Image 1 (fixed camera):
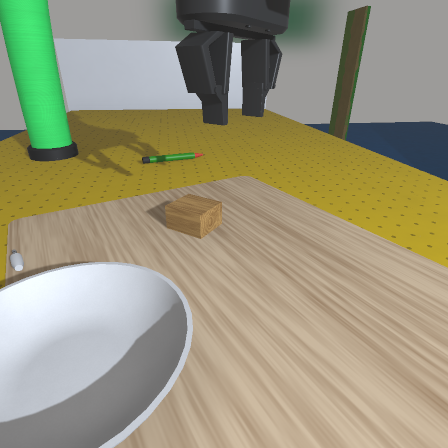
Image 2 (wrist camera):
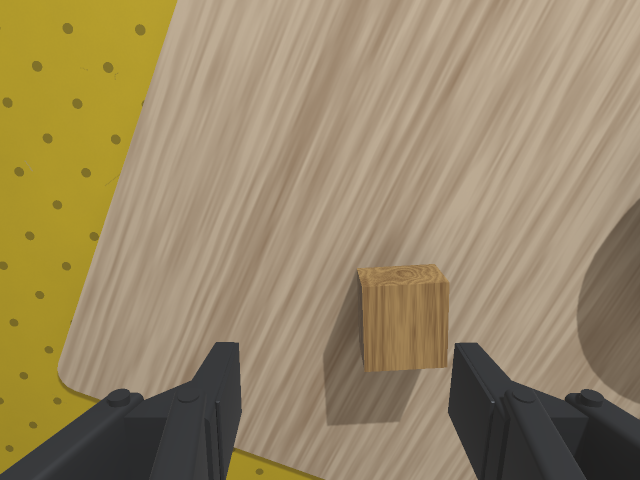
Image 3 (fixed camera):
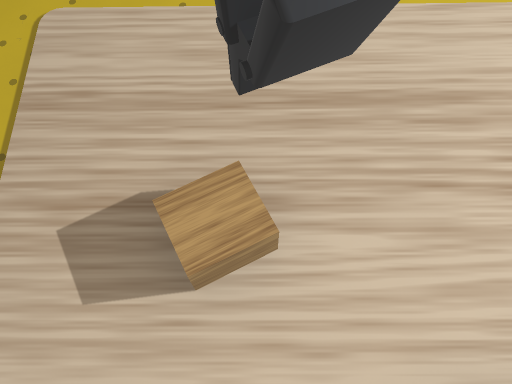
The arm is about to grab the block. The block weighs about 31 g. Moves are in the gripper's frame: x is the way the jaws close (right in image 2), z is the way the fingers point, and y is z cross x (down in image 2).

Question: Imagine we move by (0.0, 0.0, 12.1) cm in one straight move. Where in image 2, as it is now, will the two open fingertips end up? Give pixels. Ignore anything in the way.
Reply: (274, 252) and (386, 252)

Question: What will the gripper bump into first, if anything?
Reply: The block

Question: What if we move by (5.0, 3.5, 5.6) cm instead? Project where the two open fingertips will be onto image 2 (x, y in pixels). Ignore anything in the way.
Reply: (379, 375) and (520, 375)

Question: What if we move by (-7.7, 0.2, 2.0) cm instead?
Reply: (17, 349) and (203, 350)

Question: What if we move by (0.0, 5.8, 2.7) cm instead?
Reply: (257, 471) and (416, 470)
